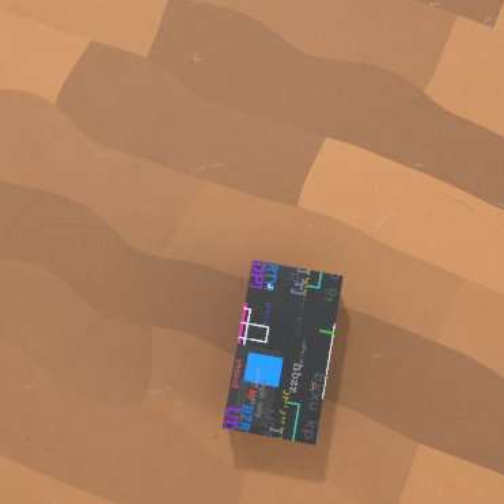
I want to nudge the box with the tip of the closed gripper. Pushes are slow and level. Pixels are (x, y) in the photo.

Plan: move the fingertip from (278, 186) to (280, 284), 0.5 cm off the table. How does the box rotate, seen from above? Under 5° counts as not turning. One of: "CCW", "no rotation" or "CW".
no rotation
